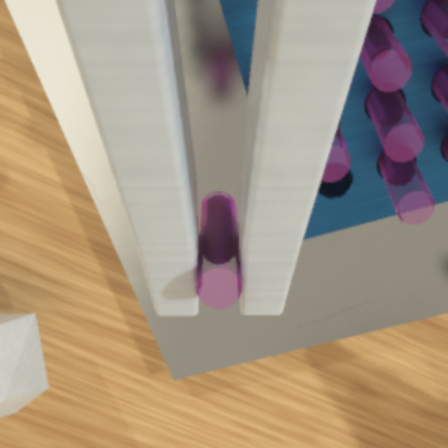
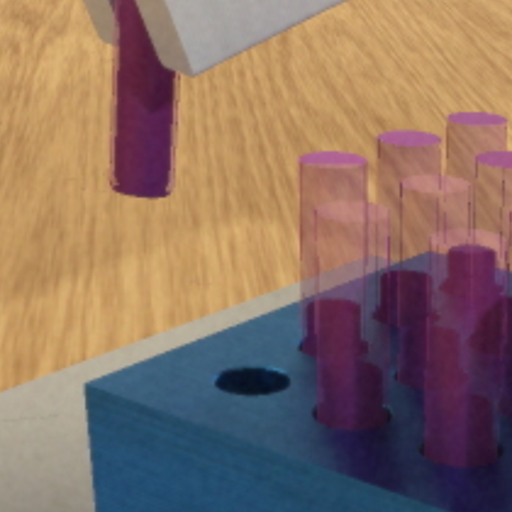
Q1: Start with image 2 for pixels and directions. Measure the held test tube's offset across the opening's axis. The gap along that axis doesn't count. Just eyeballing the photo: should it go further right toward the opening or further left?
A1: It should go further right.
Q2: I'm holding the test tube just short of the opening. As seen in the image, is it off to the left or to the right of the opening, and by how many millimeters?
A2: To the left, 12.9 mm
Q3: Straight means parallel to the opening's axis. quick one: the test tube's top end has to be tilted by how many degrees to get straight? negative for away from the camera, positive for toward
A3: +3°
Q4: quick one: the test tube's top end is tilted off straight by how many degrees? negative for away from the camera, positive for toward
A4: -3°
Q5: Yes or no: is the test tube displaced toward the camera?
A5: No
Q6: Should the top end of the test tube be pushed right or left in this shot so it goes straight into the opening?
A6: Left.
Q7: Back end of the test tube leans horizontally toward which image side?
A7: Right
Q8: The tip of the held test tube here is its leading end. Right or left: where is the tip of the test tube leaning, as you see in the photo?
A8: left
